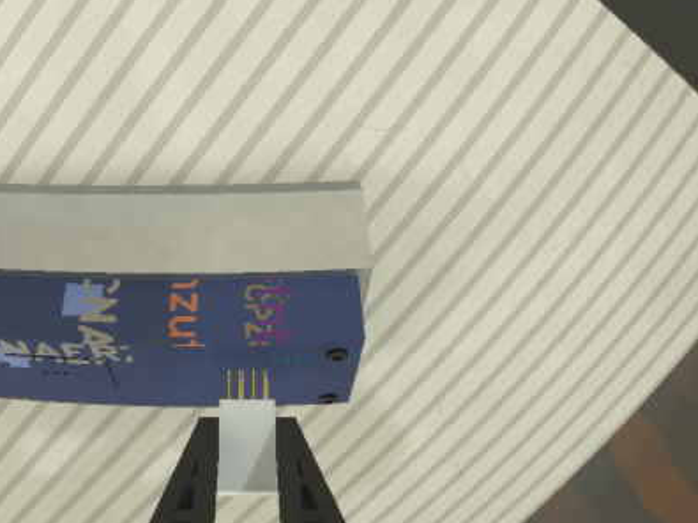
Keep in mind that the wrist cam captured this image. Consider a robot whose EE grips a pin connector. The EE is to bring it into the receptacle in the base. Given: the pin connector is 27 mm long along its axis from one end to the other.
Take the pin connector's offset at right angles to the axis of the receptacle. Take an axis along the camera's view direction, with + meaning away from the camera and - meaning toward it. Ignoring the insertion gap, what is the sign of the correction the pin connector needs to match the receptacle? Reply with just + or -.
+
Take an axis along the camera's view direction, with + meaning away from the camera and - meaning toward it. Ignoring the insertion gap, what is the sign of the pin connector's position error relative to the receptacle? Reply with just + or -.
-
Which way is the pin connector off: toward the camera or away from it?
Toward the camera, 13.3 mm.
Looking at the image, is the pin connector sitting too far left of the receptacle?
No
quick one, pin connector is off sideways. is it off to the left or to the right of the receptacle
to the right
